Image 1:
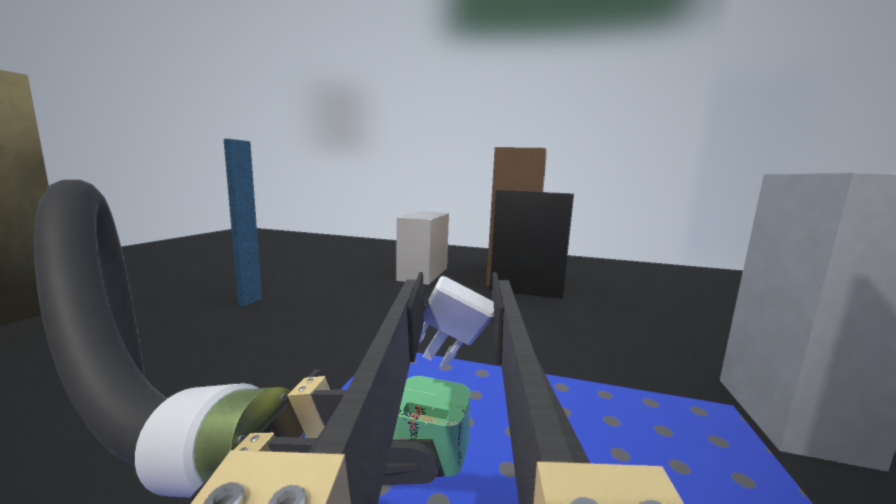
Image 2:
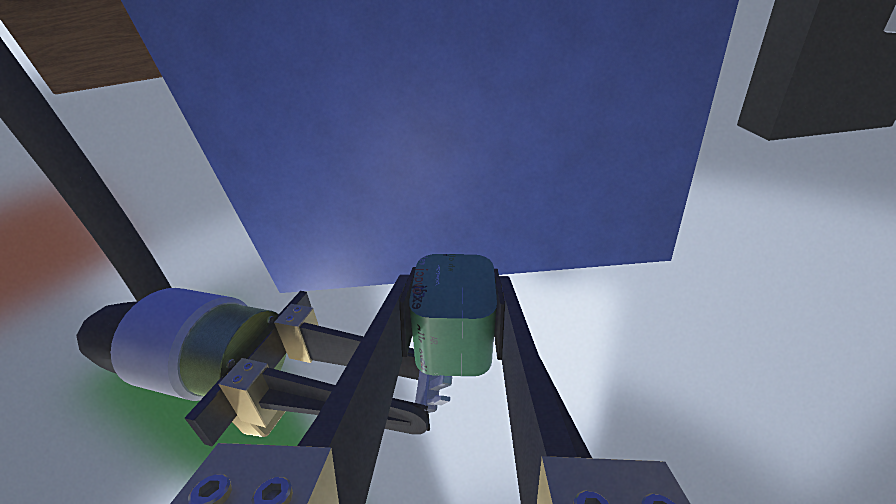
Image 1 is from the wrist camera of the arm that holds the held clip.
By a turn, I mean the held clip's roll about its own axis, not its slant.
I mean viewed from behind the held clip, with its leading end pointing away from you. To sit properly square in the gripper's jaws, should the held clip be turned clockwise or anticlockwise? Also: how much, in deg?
anticlockwise, 17°
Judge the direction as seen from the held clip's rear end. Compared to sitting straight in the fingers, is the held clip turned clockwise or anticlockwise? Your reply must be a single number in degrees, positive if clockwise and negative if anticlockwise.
17
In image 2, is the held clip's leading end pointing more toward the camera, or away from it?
toward
